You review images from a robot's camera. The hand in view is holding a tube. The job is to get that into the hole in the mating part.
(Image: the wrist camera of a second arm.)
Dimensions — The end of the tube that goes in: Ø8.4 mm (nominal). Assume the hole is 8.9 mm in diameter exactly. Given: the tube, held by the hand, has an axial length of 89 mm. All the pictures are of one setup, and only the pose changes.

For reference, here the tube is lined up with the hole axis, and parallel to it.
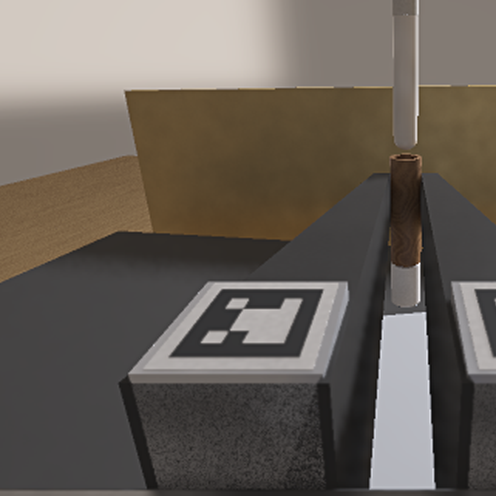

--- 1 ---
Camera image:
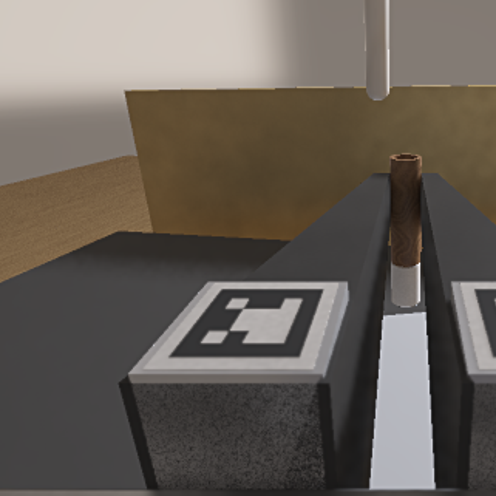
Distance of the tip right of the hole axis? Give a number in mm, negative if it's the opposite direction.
-9.7
